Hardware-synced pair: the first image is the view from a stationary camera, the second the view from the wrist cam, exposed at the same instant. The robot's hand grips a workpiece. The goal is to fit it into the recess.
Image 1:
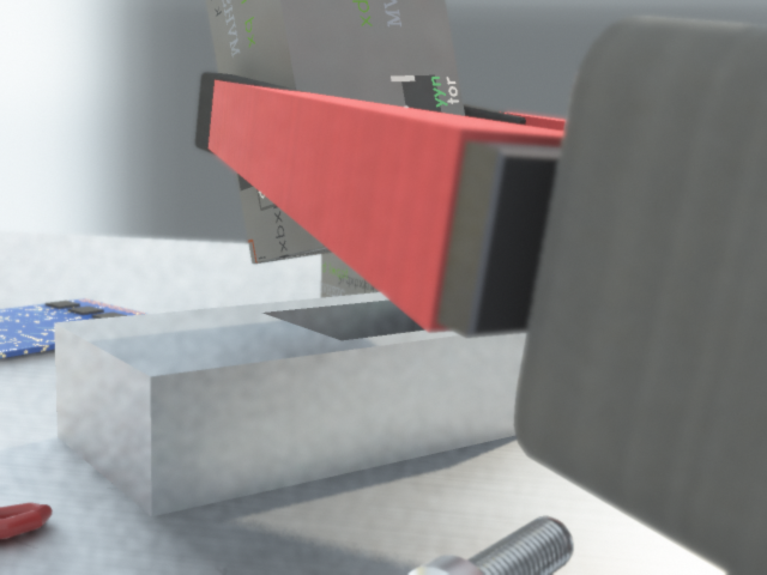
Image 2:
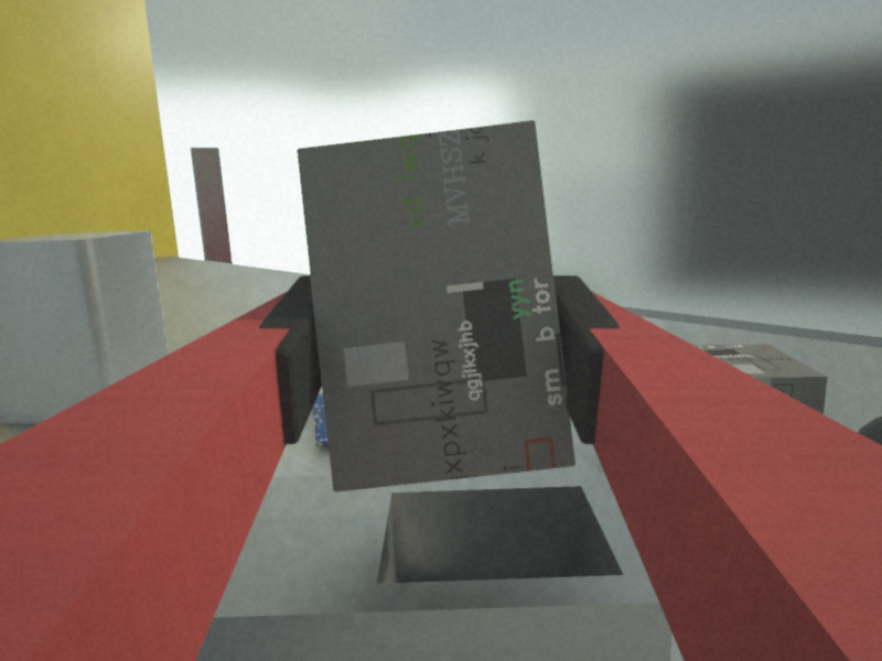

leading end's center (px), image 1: (367, 244)
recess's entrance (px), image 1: (382, 316)
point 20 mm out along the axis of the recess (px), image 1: (385, 227)
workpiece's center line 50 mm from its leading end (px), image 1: (327, 13)
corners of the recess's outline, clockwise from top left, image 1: (261, 312), (415, 297), (504, 320), (341, 340)
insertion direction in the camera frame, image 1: [-0.03, 0.99, 0.16]
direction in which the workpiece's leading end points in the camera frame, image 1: [0.17, 0.99, 0.01]
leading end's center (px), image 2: (453, 461)
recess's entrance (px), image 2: (492, 528)
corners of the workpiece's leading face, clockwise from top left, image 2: (360, 456), (547, 436), (575, 466), (333, 492)
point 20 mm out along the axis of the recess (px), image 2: (490, 437)
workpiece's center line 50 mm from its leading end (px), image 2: (424, 204)
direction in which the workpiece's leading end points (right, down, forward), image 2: [0.11, 0.99, -0.02]
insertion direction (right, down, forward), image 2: [0.04, 0.98, 0.22]
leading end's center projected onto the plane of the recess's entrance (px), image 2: (456, 540)
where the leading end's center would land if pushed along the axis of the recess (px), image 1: (365, 322)

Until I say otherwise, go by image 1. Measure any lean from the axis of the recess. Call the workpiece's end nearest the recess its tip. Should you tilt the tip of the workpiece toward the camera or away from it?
away

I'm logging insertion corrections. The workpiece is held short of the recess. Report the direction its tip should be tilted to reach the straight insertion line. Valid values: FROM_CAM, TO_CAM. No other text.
FROM_CAM

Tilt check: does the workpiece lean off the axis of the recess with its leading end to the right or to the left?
right

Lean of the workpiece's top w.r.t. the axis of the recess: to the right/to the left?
left

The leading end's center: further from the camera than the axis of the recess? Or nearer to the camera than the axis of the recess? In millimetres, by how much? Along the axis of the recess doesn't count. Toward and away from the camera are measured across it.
nearer, 7 mm

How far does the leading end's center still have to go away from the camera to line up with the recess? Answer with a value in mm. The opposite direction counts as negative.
7

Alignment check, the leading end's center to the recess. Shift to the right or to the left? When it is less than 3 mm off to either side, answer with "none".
right

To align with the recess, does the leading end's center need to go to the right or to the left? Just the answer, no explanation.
right

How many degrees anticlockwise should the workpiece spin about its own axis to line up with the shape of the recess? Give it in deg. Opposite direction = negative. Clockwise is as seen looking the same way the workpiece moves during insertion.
0

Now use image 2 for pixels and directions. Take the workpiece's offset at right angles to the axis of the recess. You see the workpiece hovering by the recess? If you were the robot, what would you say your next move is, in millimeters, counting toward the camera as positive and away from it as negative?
-4 mm

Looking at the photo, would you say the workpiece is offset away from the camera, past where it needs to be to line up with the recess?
No
